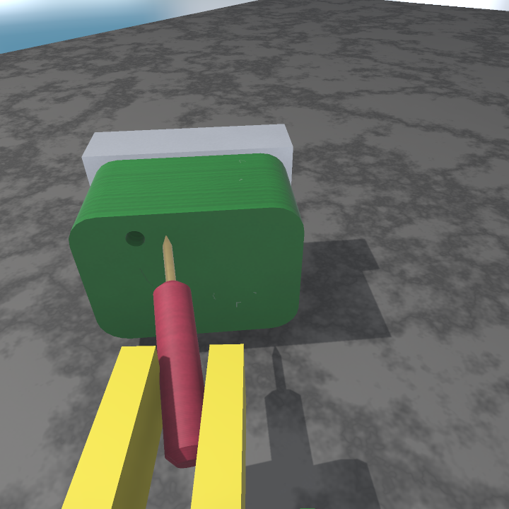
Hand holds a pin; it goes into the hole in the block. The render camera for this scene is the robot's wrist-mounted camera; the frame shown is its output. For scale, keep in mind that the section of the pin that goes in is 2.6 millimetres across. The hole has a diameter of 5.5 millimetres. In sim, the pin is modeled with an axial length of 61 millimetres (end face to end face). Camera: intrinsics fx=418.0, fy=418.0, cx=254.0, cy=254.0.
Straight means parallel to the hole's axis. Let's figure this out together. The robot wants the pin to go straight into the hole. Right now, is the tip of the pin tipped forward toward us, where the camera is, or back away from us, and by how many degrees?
Forward toward us, 9.8 degrees.
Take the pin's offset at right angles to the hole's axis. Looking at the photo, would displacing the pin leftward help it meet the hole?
Yes
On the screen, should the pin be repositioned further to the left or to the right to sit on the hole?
It should be repositioned further to the left.
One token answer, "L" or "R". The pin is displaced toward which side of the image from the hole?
R
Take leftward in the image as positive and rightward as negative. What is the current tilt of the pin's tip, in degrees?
10.2°
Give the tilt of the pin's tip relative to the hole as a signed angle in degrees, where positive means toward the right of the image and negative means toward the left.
-10.2°
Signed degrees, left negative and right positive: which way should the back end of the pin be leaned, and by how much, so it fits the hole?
-10.2°
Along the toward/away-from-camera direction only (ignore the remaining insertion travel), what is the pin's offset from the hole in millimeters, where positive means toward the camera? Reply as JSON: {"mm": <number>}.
{"mm": 3.1}
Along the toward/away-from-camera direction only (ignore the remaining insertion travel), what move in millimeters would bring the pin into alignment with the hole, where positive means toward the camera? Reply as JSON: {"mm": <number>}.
{"mm": -3.1}
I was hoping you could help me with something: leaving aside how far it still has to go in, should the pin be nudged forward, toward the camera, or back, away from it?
back
